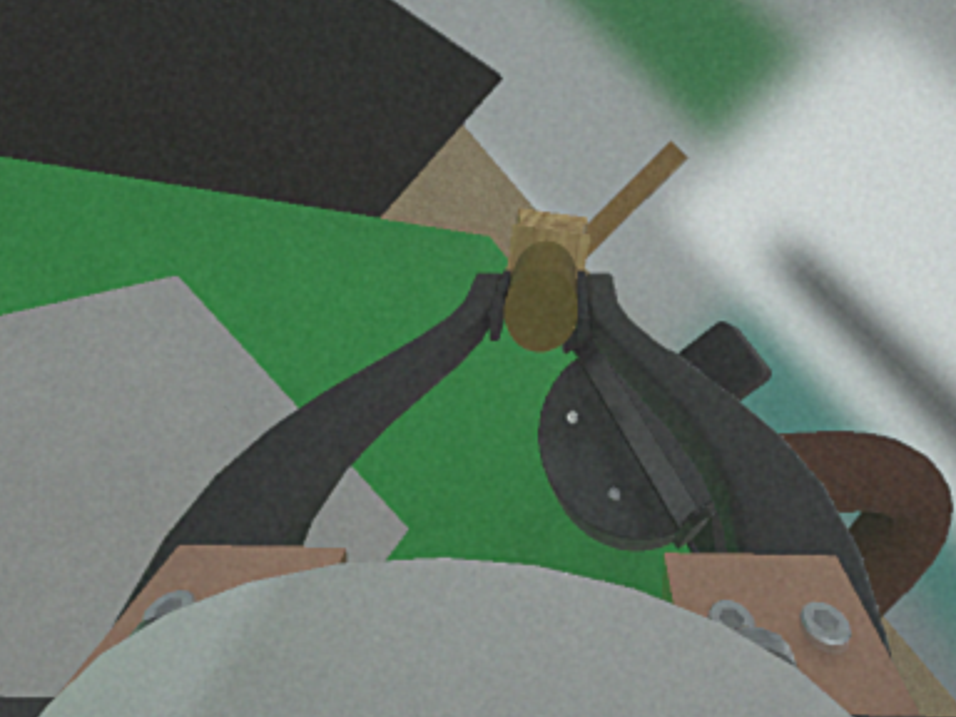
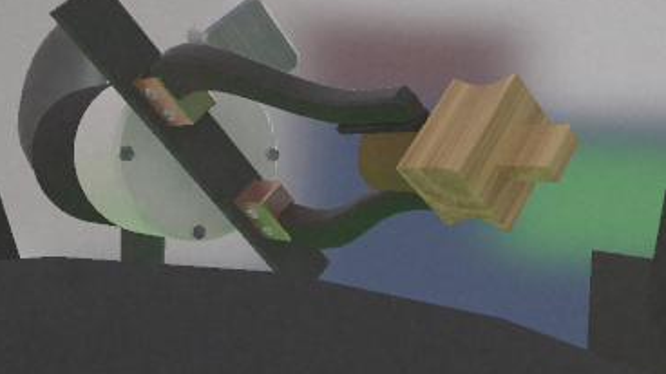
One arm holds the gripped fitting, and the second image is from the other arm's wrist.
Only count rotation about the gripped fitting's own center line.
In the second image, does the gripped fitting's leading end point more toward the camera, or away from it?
Toward
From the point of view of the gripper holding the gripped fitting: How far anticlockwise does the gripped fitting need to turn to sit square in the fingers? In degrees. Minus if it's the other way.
8
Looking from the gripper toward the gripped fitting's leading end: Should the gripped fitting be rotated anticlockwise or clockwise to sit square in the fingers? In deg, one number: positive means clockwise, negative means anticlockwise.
-8
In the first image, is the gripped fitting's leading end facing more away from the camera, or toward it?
Away
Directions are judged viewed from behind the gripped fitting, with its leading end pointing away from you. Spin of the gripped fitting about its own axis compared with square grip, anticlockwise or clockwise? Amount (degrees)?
8 degrees clockwise
